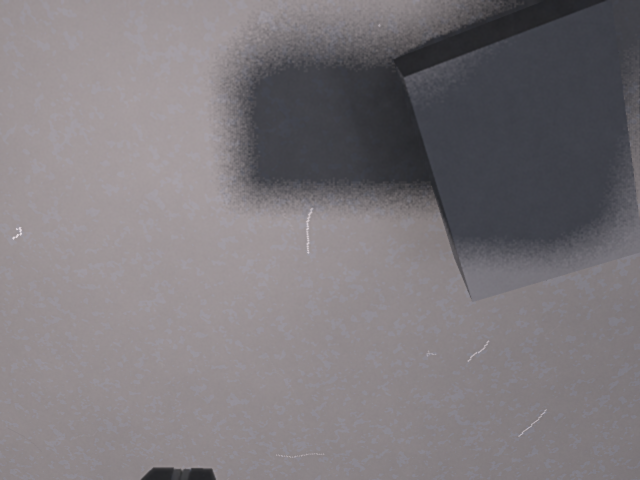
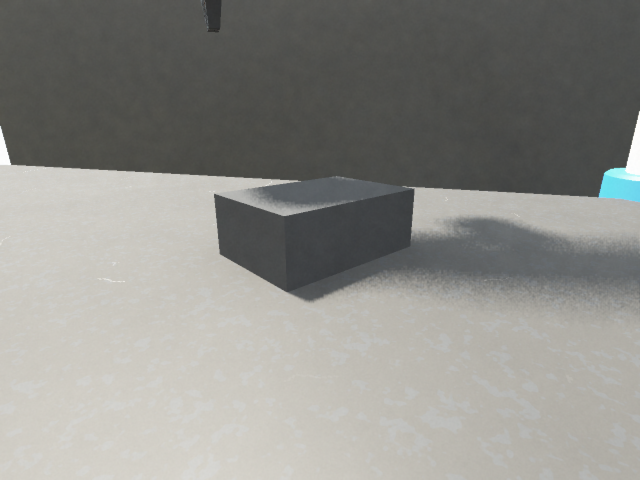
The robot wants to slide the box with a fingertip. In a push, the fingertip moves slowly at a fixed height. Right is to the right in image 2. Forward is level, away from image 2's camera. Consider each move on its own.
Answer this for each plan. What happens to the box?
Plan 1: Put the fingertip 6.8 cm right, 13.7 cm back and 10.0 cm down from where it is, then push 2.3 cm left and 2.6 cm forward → It slides, and turns clockwise by about 25° (seen from above).
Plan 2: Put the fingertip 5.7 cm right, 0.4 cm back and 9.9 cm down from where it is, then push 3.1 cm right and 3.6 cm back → It slides, and turns clockwise by about 25° (seen from above).
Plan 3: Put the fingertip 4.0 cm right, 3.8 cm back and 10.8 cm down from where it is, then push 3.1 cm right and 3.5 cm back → It slides, and turns clockwise by about 20° (seen from above).
